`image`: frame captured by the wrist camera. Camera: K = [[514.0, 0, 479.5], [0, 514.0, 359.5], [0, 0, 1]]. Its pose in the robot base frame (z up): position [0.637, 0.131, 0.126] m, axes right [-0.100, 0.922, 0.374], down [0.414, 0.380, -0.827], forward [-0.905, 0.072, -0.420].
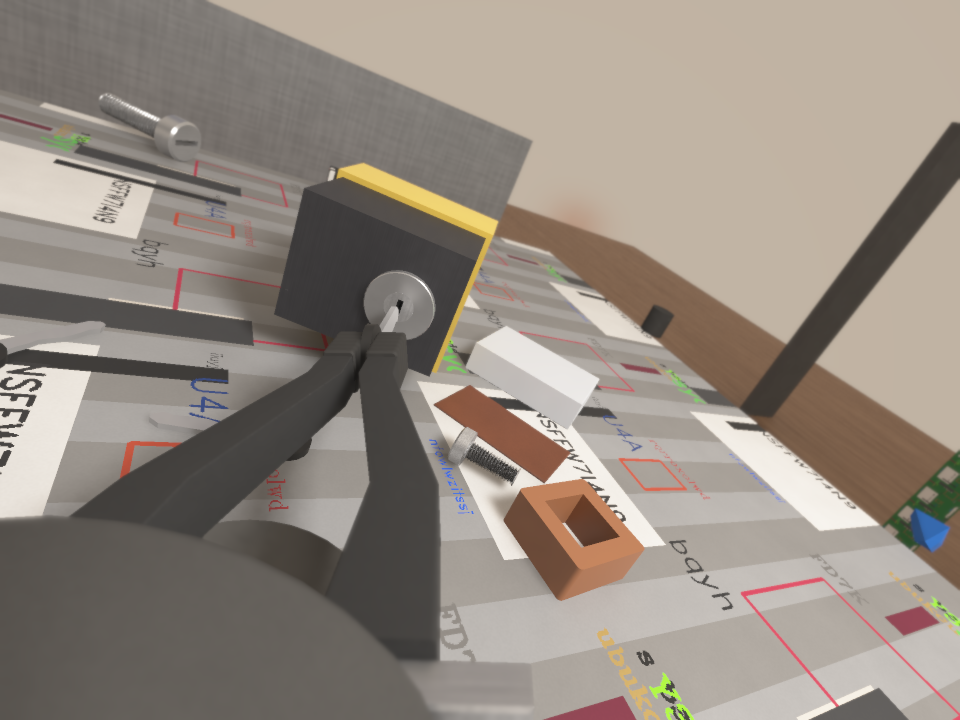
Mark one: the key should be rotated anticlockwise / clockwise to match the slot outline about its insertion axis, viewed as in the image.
clockwise
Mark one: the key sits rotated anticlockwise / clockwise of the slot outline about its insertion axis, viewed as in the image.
anticlockwise
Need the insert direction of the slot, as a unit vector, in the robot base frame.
[-1.00, -0.01, 0.00]
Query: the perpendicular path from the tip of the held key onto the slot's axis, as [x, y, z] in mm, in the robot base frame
[0.0, 0.1, 0.7]
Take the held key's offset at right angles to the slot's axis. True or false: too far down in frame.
True
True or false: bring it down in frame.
False
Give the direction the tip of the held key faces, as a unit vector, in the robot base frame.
[-1.00, -0.06, -0.04]
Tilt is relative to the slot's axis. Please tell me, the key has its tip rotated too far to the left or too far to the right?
Too far to the left.
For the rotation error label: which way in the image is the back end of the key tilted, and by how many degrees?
Right, 4°
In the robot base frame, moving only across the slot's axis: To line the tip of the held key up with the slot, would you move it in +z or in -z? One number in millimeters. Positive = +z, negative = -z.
0.7
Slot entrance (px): x=398, y=307
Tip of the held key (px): x=395, y=311
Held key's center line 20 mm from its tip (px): x=385, y=329
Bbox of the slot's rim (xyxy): [393, 299, 403, 315]
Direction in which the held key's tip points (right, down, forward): [0.03, -0.40, 0.92]
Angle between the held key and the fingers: 0°
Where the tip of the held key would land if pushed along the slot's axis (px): x=397, y=308
